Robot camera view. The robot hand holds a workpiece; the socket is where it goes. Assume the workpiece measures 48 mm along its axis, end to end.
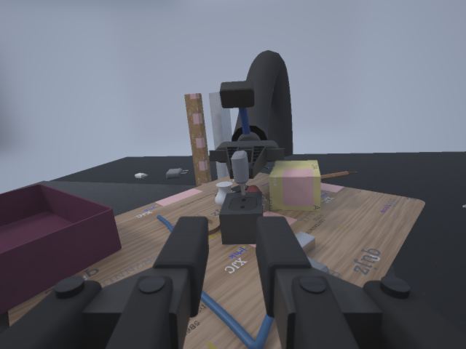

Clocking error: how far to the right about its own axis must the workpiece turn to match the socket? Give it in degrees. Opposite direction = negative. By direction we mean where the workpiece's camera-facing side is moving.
0

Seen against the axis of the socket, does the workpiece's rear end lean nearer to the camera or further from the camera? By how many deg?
Further, 1°

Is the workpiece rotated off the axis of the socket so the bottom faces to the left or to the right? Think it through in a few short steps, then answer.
Bottom at [244, 191]
30 mm back along its center line: [240, 168]
If it were straight, that would be at [242, 168]
The difference has a component of 1.4 px to the left
At about 0.83 px/mm, that's 1.4 / 0.83 = 1.7 mm
Its rear end leans asin(1.7 / 30) = 3° that way, so its bottom points to the right
So: Right
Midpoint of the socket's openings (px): [243, 203]
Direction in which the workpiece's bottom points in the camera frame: [0.15, 0.96, 0.26]
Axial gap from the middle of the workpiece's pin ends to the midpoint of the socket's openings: 13.4 mm
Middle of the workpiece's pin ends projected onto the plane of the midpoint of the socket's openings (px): [245, 201]
